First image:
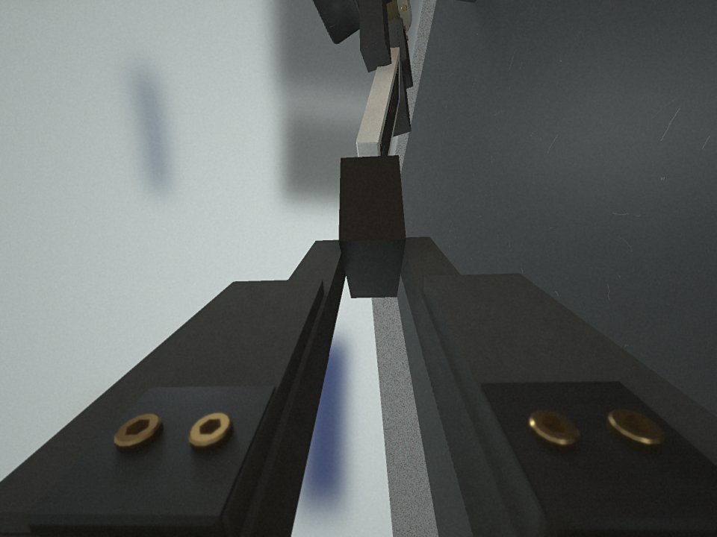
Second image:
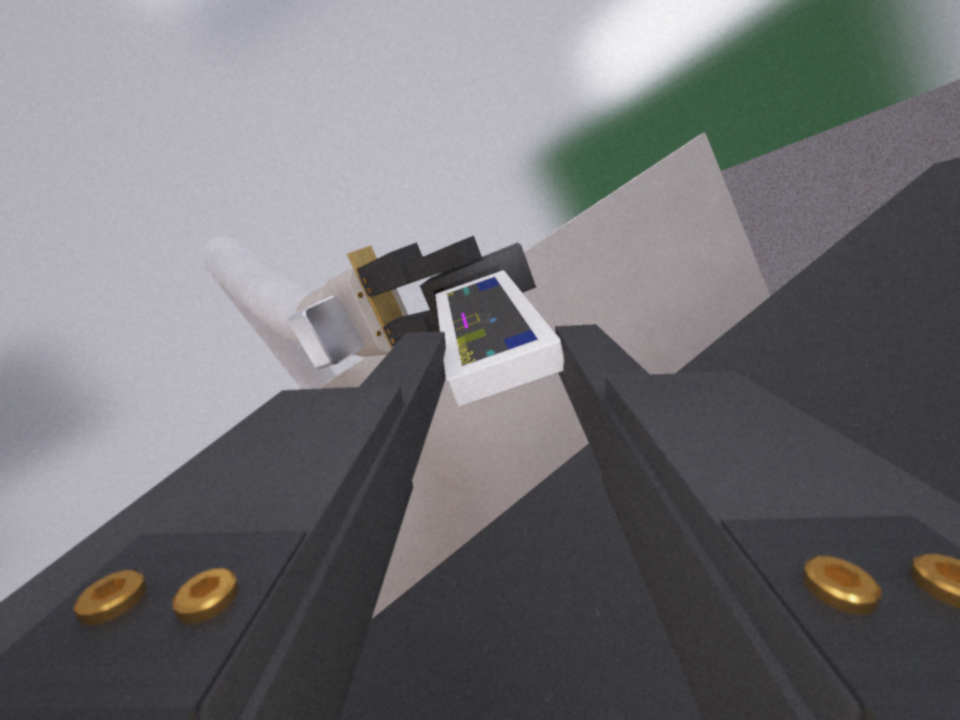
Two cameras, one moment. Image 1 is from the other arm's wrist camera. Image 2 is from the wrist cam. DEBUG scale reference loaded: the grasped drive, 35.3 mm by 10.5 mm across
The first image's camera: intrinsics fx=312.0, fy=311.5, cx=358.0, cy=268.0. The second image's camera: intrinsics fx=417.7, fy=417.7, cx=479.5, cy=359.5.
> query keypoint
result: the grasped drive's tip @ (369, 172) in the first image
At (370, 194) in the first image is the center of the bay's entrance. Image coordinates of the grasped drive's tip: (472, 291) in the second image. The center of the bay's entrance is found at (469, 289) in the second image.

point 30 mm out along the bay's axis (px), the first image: (368, 149)
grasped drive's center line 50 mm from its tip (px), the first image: (382, 115)
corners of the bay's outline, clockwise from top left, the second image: (432, 290), (498, 264), (506, 287), (442, 313)
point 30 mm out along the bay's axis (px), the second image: (465, 298)
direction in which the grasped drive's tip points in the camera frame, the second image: [-0.13, -0.41, 0.90]
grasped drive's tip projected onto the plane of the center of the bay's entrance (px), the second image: (474, 287)
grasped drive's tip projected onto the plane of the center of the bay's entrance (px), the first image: (370, 198)
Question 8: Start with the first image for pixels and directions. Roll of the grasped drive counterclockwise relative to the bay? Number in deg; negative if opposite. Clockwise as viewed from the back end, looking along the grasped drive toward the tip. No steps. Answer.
-3.4
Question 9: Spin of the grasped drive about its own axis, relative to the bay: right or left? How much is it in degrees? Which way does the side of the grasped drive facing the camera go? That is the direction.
left, 3.4 degrees
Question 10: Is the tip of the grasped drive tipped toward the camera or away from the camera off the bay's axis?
toward
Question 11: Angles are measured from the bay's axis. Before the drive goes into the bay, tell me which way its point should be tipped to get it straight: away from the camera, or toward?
Away
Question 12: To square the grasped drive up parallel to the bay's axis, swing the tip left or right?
right
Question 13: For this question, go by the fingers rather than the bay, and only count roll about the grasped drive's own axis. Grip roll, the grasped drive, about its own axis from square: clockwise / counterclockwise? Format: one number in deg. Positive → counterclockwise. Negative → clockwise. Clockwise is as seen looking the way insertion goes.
14.3
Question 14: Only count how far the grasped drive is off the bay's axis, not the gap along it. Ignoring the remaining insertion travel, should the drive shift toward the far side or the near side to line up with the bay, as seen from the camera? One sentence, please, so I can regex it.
It should shift toward the near side.
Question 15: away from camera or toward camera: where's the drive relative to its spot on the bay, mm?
away from camera, 2.8 mm
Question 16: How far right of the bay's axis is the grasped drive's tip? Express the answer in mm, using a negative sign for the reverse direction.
0.0
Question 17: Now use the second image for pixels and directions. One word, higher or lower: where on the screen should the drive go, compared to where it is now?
lower
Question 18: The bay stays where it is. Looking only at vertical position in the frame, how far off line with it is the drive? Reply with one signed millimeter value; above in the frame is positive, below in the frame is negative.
+1.0 mm
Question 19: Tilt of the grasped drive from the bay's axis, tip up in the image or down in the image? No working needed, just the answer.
up
